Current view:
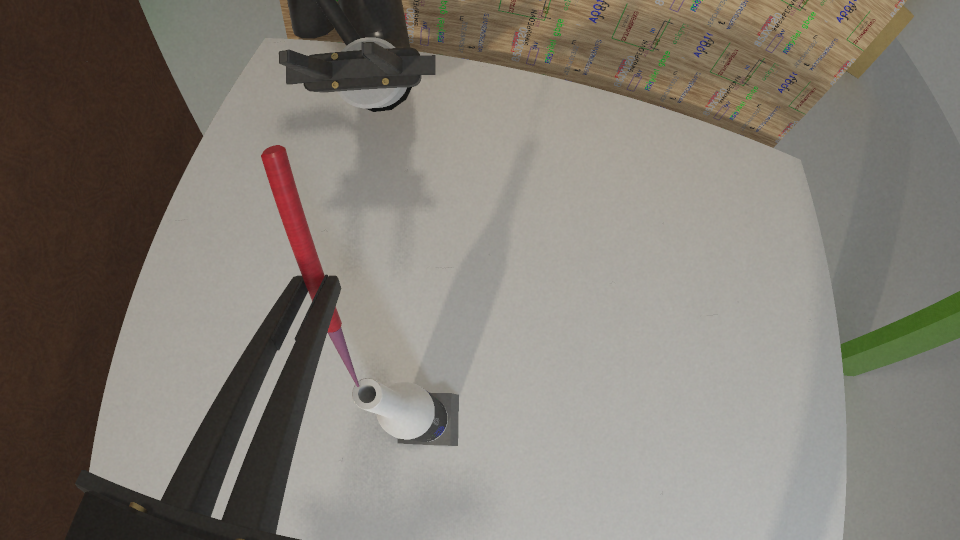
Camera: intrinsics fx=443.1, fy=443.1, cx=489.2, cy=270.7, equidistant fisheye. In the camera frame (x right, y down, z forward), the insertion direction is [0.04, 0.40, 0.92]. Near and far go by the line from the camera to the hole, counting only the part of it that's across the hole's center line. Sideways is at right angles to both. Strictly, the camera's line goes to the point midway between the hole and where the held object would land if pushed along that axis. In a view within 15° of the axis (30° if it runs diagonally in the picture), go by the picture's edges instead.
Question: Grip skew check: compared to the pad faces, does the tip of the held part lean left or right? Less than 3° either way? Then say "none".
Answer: none
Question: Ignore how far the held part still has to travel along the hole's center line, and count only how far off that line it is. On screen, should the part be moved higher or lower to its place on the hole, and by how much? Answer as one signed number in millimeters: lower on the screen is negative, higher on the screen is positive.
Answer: -2 mm
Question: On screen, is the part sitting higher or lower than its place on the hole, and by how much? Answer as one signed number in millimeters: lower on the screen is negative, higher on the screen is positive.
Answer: +2 mm
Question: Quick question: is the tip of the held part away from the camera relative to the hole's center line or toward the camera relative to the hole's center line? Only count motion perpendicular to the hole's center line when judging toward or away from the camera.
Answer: Away
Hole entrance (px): (367, 393)
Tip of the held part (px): (358, 385)
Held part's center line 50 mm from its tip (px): (328, 316)
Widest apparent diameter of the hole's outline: 19 px
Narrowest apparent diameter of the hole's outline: 18 px
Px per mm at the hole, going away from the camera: 1.9
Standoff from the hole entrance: 7 mm
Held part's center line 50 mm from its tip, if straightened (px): (315, 364)
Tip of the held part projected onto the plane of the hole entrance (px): (362, 387)
